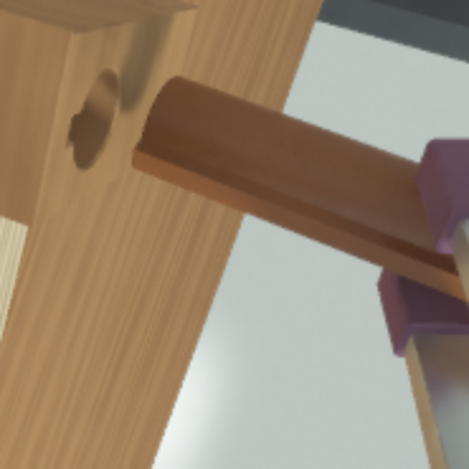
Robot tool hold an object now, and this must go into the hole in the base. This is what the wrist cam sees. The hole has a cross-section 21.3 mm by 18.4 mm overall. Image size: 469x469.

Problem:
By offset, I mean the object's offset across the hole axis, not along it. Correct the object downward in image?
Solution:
Yes

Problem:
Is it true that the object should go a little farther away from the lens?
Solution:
No

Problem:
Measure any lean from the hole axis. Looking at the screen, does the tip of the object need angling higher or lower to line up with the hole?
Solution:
Lower

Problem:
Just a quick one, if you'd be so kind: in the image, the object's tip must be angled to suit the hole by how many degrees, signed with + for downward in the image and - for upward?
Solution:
+3°
